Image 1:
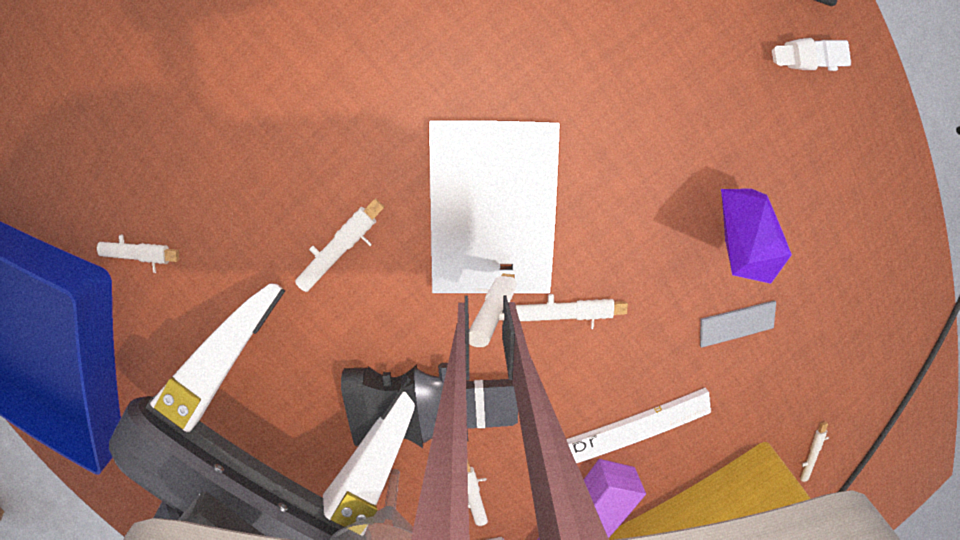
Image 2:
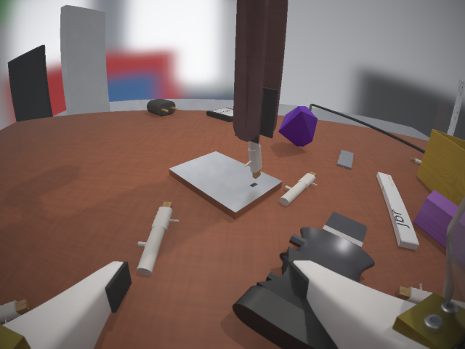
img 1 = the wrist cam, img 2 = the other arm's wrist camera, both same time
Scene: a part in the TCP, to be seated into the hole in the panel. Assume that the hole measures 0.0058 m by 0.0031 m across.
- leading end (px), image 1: [508, 276]
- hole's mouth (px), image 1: [506, 267]
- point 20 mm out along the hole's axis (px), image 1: [510, 284]
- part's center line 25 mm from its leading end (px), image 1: [496, 300]
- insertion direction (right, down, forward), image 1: [-0.04, -0.34, 0.94]
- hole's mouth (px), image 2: [253, 184]
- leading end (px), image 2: [256, 176]
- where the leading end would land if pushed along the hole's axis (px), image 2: [255, 185]
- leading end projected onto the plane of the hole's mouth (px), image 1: [507, 270]

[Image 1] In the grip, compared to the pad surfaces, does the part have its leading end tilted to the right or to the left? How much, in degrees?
16° right

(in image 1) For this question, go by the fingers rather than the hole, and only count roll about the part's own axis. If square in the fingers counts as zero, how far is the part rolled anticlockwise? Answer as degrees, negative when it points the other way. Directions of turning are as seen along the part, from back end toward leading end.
0

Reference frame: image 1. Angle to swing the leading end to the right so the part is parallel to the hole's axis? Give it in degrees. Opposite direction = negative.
-15

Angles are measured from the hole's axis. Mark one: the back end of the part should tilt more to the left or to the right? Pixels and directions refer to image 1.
right

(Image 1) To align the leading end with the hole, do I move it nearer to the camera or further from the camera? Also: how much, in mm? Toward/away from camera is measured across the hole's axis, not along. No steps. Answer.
2 mm nearer
